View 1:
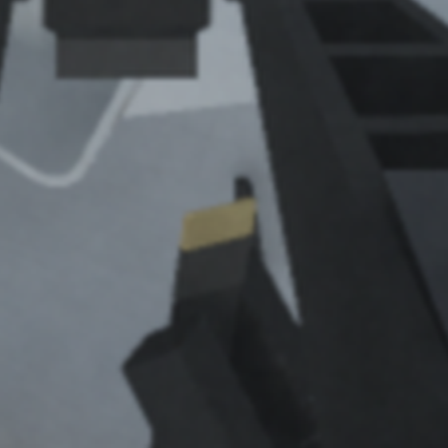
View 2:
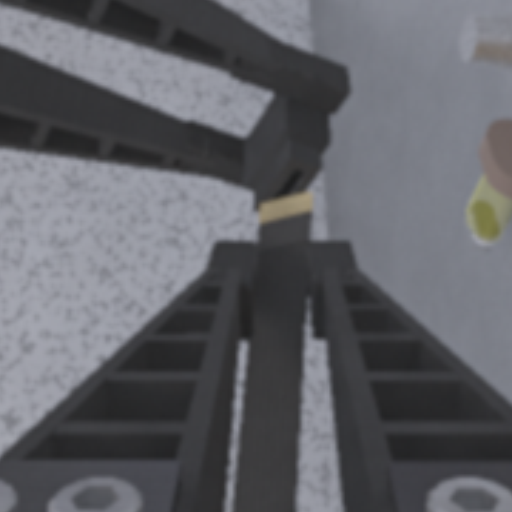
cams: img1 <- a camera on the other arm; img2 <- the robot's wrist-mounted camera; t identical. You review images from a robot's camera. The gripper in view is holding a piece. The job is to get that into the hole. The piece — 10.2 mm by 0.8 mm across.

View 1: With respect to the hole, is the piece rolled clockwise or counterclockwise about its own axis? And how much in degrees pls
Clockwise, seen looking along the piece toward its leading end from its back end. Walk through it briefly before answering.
Across its leading end, its midline runs from (186, 214) to (254, 199)
Matched to the hole, that would run from (177, 200) to (265, 213)
So it's rolled about 36° clockwise
Answer: Clockwise, 36 degrees

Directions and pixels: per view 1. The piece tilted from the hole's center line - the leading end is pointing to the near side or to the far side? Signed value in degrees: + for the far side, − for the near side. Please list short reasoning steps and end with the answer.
Leading end at (221, 206)
10 mm back along its center line: (208, 289)
If it were straight, that would be at (221, 290)
The difference has a component of 0.4 px to the near side
At about 4.86 px/mm, that's 0.4 / 4.86 = 0.1 mm
Its back end leans asin(0.1 / 10) = 1° that way, so its leading end points to the far side
Answer: +1

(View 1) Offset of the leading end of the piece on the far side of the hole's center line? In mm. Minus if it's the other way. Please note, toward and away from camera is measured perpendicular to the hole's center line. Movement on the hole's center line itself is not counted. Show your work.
View 1: leading end at (221, 206), hole at (126, 67)
View 2: leading end at (286, 199), hole at (286, 190)
Let g be the gap along the axis, d the offset away from view 1's camera, and s the offset to the right in view 1
s ≈ 10.9 mm
In view 1 it looks 15.4 mm out along the axis: 0.93 g - 0.37 d + 0.01 s = 15.4
In view 2 it looks -0.1 mm across the axis (right is positive): 0.9 d + 0.44 s = -0.1
Solving: g = 14.3 mm, d = -5.4 mm
Answer: -5.4

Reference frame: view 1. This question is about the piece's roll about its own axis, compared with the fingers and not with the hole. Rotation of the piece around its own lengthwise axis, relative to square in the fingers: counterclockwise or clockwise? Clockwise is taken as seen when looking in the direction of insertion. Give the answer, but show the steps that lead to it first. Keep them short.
Across its leading end, its midline runs from (186, 214) to (254, 199)
Square in the fingers, that would run from (203, 224) to (237, 190)
So it's rolled about 27° counterclockwise
Answer: Counterclockwise
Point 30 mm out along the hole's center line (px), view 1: (128, 309)
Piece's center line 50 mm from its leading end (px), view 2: (265, 483)
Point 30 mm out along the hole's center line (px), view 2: (288, 314)
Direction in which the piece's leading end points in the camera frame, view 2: [0.08, -0.75, 0.66]
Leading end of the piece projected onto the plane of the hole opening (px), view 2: (285, 144)
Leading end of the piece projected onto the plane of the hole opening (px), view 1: (221, 86)

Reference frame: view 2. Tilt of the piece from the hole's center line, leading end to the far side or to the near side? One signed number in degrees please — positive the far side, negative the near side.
-8
